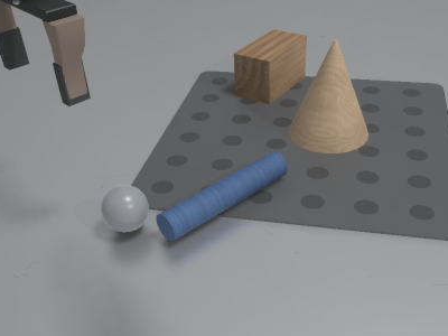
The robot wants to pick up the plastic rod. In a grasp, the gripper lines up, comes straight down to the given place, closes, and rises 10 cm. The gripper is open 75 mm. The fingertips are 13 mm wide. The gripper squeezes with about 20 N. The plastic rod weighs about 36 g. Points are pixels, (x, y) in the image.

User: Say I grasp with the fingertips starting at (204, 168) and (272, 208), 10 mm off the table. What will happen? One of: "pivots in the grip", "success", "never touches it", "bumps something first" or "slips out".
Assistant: success
